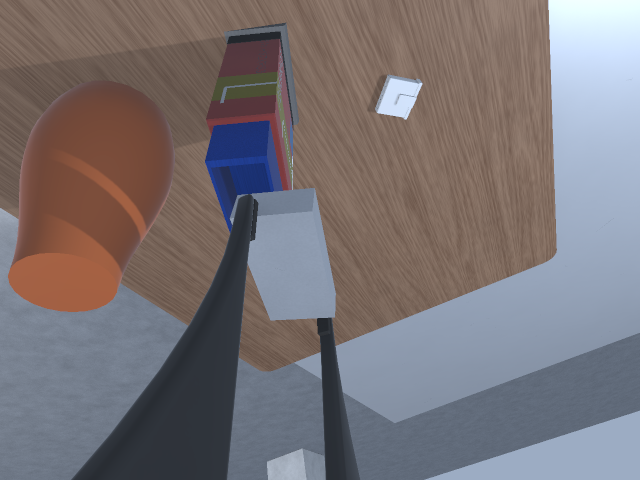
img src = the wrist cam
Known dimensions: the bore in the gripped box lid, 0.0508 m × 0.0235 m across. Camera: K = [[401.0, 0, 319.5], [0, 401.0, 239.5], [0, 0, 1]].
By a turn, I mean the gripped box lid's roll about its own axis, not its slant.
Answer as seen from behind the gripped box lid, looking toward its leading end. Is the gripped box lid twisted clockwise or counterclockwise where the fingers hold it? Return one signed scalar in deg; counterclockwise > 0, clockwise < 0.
-14
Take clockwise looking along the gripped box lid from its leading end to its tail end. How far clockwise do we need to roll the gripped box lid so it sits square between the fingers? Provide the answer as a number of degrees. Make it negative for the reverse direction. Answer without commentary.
14
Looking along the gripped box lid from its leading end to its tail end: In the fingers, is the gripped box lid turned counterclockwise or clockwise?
counterclockwise
